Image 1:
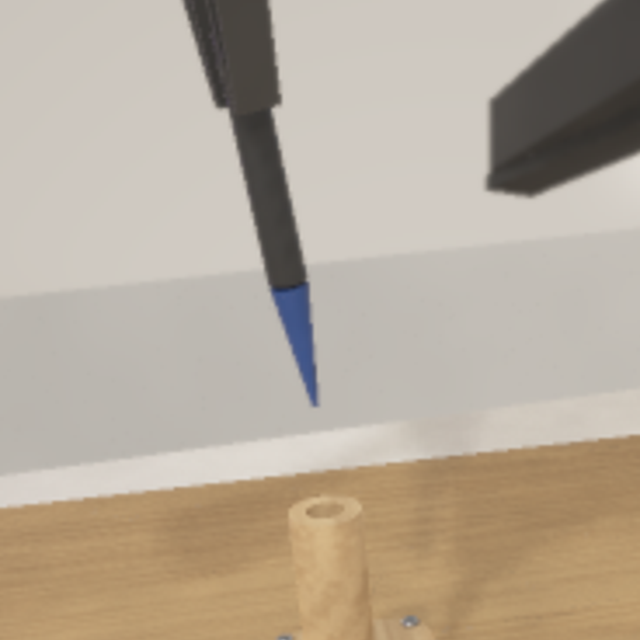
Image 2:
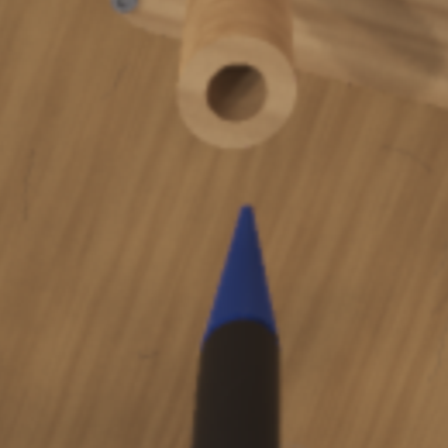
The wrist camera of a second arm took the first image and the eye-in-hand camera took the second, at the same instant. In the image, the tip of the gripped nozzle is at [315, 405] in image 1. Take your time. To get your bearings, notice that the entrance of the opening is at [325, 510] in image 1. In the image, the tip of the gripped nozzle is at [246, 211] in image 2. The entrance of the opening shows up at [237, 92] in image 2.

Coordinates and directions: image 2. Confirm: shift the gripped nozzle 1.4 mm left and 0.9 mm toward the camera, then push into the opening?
Not yet. Swing the gripped nozzle's back end 7° away from the camera, pivoting on its leading end. Then make that move, and push it straight in.
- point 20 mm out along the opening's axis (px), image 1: [316, 426]
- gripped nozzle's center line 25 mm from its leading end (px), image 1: [291, 294]
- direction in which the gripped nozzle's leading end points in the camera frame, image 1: [0.15, 0.86, 0.48]
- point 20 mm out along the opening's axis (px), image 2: [235, 182]
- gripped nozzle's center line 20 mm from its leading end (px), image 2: [242, 311]
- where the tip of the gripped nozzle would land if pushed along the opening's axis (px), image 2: [247, 98]
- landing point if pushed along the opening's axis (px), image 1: [326, 507]
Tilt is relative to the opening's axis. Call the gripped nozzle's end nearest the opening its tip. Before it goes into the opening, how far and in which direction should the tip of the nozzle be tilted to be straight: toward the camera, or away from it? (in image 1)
4° toward the camera
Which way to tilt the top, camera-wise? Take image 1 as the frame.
Away from the camera.
